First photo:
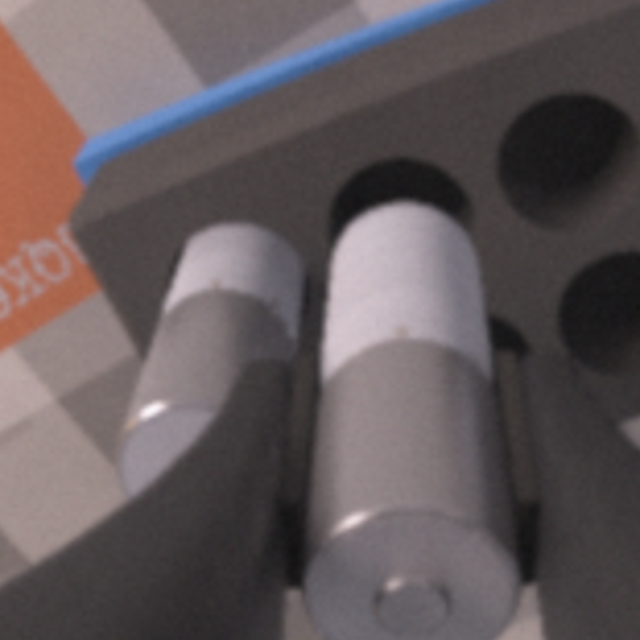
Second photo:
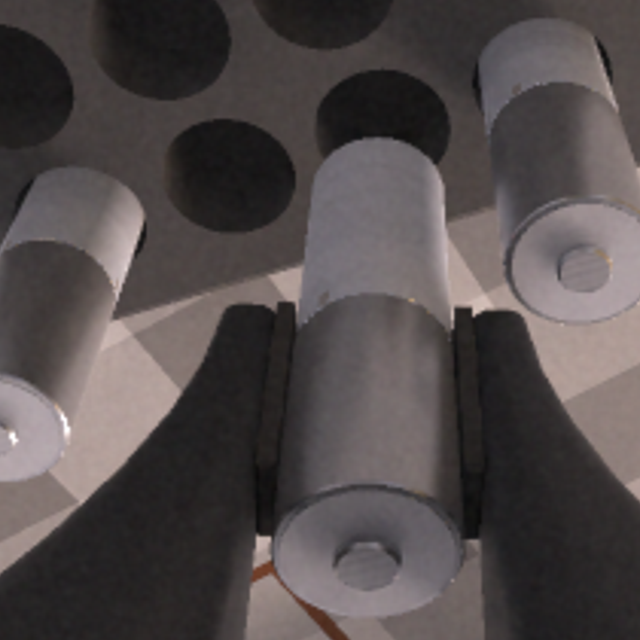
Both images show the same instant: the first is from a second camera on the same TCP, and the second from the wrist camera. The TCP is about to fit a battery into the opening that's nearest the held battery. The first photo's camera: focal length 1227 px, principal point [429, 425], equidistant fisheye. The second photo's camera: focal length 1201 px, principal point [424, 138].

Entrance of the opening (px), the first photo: [401, 227]
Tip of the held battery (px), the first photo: [405, 269]
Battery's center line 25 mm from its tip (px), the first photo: [407, 398]
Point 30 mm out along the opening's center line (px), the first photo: [404, 360]
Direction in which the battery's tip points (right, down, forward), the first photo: [-0.03, -0.53, 0.85]
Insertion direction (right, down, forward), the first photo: [-0.03, -0.53, 0.85]
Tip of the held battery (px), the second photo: [378, 193]
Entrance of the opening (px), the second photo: [382, 130]
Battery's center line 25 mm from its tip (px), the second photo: [373, 338]
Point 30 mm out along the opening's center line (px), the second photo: [377, 281]
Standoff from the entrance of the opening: 13 mm
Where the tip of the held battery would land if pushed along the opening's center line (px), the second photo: [380, 136]
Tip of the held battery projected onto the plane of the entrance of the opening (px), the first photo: [403, 220]
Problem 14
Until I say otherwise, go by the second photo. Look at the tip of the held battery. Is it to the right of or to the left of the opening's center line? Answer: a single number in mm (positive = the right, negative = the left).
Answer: 0
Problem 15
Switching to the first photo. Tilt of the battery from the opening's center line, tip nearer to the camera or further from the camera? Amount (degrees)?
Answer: 0°
